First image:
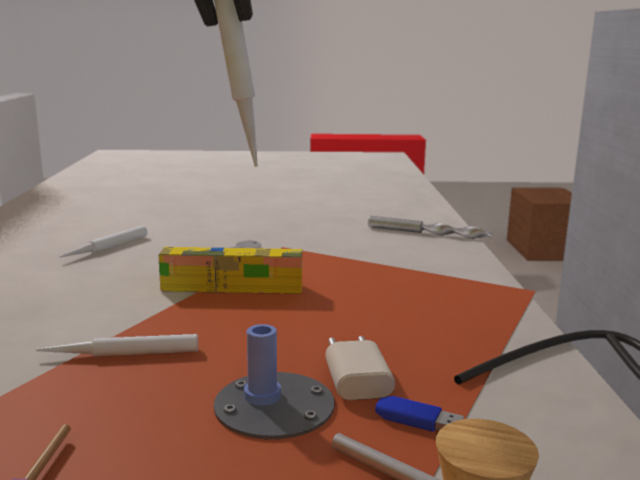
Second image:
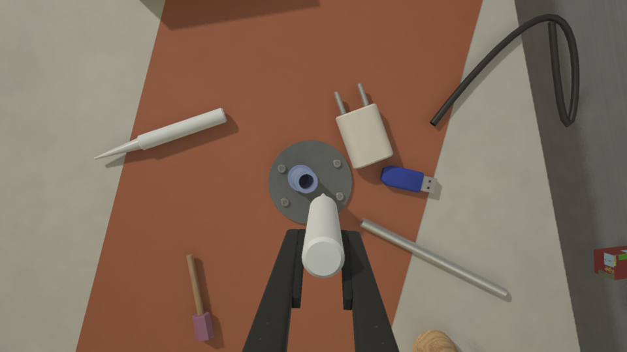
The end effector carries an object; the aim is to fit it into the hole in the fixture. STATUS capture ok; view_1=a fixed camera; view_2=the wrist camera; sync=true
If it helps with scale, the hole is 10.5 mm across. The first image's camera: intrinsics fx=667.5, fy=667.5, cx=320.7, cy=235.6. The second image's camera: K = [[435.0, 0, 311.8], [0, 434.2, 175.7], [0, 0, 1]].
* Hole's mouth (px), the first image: [261, 330]
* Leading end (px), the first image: [256, 166]
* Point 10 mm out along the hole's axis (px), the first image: [261, 312]
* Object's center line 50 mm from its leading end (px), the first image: [237, 63]
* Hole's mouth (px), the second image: [306, 181]
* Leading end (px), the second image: [323, 195]
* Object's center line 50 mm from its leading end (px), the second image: [323, 218]
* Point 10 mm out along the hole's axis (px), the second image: [308, 182]
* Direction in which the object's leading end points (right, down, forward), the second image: [0.03, -0.12, 0.99]
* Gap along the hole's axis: 88.3 mm
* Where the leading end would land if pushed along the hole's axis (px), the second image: [303, 181]
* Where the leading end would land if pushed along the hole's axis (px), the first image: [258, 329]

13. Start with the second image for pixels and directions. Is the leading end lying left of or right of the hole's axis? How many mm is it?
Left, 2.0 mm

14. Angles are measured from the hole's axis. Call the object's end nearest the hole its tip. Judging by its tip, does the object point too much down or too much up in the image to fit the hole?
up

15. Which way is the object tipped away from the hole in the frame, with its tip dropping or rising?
rising

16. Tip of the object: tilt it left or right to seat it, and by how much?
Left by 9°

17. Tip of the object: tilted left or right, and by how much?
Right by 9°

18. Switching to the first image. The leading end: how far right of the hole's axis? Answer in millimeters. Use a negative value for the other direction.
-1.7

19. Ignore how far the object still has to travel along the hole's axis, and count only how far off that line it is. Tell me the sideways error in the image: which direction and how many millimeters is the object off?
Left, 1.7 mm
